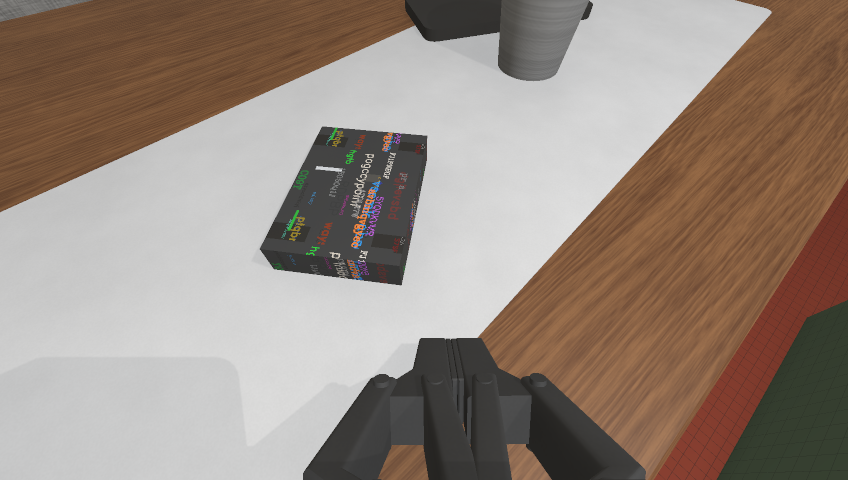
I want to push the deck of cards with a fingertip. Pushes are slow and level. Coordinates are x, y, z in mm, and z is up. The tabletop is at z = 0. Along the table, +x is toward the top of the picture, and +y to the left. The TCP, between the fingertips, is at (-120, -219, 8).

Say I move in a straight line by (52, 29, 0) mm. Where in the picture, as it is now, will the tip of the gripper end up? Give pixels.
(382, 243)

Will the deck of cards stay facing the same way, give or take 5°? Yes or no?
Yes
